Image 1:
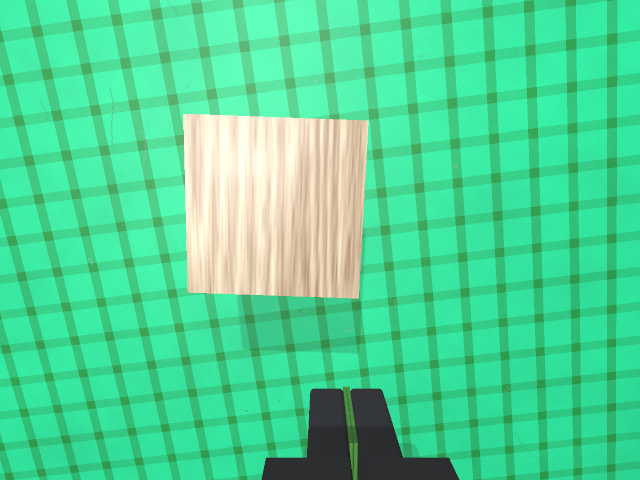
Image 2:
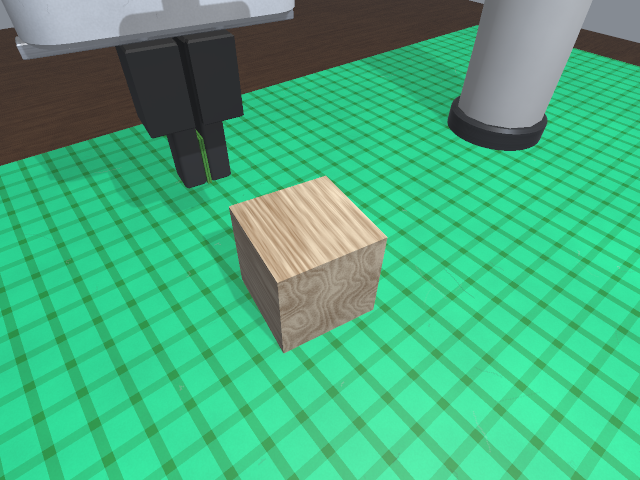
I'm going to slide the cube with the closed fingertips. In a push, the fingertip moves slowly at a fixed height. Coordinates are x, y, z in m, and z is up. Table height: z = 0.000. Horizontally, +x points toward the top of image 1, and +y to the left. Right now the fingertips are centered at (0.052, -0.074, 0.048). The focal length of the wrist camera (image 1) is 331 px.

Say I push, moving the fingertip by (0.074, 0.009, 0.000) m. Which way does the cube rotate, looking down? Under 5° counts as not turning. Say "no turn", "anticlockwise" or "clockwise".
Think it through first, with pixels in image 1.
The push goes from (346, 409) to (323, 225).
In image 1, it goes mostly up.
The center of mass is at (284, 205). Projected to the push's height, it's at (278, 208).
The push's line passes right of the center of mass.
Pushing up, right of the center of mass, turns it counterclockwise.
Answer: anticlockwise
